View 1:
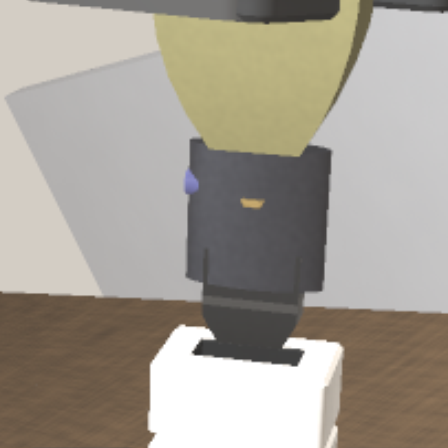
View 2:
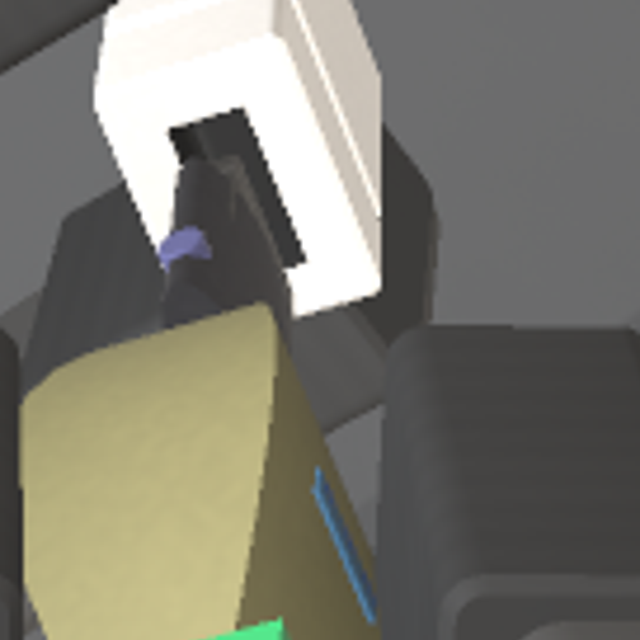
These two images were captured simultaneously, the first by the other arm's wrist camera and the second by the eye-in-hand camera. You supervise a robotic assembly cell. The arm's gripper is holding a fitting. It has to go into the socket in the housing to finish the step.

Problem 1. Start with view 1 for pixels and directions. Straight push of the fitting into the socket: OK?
Yes. It's lined up and straight, so slide it straight in.
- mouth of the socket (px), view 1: [248, 352]
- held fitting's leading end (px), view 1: [251, 341]
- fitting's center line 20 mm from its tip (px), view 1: [262, 102]
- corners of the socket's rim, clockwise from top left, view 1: [202, 338], [303, 350], [296, 365], [193, 353]
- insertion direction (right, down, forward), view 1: [-0.01, 0.94, 0.34]
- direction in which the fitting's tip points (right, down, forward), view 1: [-0.01, 0.94, 0.35]
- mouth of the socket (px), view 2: [237, 196]
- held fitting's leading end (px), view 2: [238, 209]
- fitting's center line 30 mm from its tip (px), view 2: [208, 569]
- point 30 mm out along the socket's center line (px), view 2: [210, 549]
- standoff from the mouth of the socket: 1.0 mm
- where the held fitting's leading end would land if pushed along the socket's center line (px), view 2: [238, 199]
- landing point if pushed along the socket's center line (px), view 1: [250, 352]
